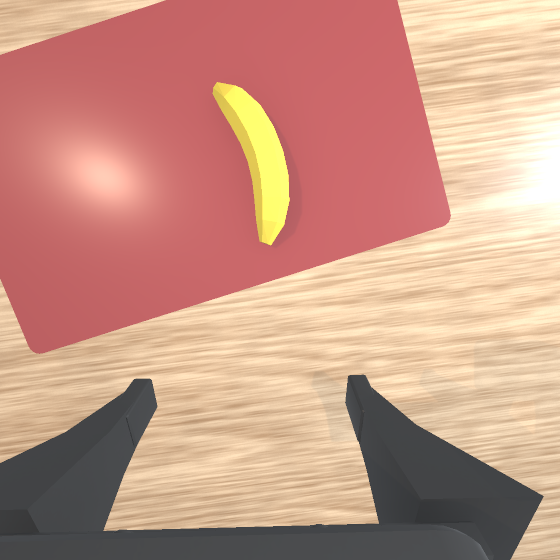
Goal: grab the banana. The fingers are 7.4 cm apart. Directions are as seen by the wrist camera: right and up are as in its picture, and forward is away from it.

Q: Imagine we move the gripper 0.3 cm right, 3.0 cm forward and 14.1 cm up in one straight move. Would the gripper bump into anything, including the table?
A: No.

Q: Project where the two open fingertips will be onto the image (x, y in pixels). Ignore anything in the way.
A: (191, 86) and (337, 87)

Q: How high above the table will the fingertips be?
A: 6.5 cm
